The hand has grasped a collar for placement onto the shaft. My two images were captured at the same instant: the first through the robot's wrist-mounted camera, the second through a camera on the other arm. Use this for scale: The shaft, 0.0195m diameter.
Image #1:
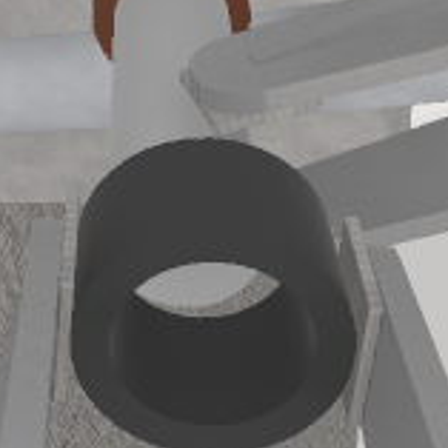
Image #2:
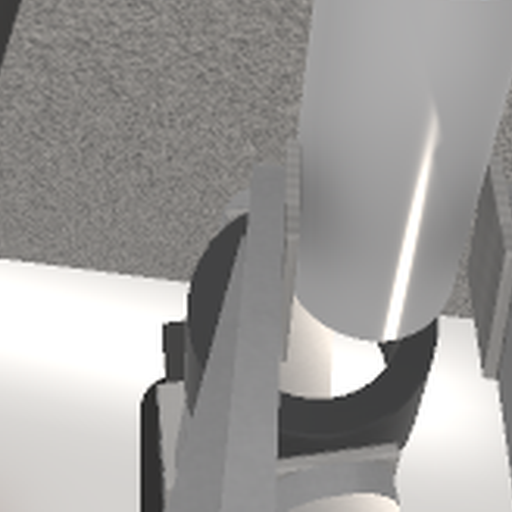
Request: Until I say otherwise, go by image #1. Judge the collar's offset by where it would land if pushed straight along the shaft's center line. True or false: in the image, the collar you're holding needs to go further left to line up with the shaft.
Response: True
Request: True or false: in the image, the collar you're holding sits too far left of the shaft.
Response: False
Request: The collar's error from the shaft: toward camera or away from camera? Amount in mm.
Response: Toward camera, 5.7 mm.
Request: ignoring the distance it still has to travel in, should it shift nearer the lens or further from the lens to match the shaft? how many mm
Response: further from the lens, 5.7 mm
